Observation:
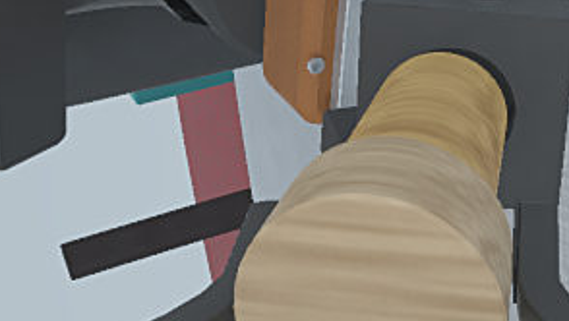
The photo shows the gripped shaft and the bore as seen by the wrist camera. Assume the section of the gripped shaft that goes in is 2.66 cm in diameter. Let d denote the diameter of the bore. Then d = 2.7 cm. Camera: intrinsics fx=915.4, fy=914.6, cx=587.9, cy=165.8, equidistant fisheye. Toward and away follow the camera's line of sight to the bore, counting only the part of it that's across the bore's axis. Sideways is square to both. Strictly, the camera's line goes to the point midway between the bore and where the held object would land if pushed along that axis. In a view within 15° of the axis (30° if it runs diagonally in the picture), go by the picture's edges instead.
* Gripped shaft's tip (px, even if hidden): (442, 113)
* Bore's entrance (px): (450, 110)
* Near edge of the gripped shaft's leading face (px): (459, 63)
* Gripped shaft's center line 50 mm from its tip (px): (405, 212)
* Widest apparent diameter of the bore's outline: 129 px
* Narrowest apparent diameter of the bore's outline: 122 px
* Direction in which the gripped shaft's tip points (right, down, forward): [-0.04, -0.35, 0.93]
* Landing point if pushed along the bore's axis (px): (444, 105)

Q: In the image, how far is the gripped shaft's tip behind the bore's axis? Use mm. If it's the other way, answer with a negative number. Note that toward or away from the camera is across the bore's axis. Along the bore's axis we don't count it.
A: -1

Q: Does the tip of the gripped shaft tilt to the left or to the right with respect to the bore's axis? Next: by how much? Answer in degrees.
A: 0°

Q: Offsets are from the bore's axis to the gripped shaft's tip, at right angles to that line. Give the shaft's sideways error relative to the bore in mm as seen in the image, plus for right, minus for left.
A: -2 mm

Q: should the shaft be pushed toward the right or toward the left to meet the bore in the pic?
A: toward the right
